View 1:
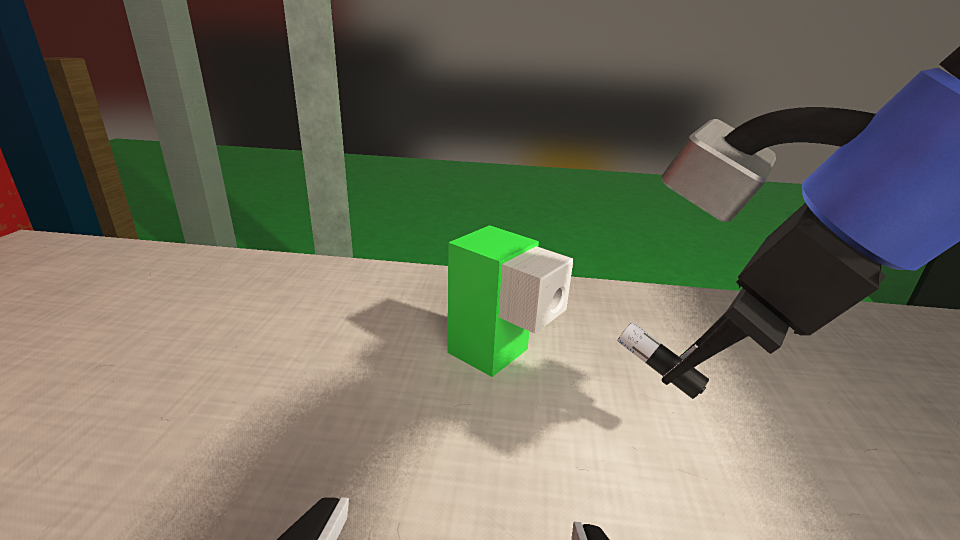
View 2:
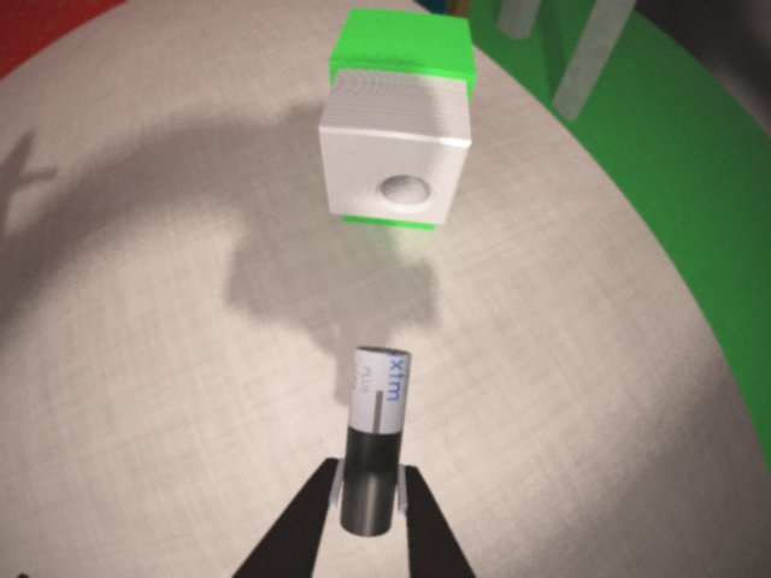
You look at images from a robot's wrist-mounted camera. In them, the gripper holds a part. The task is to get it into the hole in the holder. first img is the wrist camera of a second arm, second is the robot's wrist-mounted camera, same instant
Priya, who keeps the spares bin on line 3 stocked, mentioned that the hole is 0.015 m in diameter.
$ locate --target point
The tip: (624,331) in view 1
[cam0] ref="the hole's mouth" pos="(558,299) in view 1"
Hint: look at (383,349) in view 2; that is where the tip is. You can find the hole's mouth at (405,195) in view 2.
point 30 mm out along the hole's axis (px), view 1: (601,316)
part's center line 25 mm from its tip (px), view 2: (373,444)
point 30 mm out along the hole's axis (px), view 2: (397,287)
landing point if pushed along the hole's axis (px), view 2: (398,199)
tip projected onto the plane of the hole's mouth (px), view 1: (556,304)
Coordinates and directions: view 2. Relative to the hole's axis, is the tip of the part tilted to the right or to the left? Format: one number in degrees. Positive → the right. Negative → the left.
0
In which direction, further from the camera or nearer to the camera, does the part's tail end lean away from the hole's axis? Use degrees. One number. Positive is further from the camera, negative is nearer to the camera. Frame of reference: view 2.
19
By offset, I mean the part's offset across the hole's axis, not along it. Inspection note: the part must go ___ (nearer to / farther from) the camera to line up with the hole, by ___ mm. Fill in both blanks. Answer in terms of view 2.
Nearer to, 2.3 mm
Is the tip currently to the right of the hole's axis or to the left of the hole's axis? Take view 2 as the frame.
left
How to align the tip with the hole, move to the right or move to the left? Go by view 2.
right
